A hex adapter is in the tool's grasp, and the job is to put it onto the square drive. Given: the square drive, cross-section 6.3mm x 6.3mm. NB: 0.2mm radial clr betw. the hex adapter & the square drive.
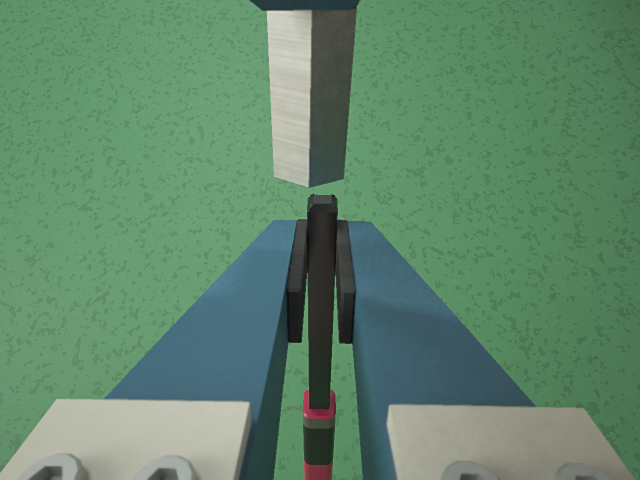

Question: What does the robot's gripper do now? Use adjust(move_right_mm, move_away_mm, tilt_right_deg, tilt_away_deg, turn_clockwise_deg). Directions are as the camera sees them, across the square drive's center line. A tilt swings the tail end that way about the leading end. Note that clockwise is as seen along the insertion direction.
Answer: adjust(2.5, 11.7, -1, 2, -29)
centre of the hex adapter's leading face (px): [309, 170]
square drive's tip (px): [322, 199]
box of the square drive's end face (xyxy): [309, 193, 335, 205]
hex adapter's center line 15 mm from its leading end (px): [311, 74]
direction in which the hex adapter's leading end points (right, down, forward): [-0.03, 0.80, 0.60]

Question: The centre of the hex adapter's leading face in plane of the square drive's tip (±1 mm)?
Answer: no
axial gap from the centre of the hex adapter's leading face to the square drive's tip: 12 mm
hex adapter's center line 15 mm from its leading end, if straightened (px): [308, 73]
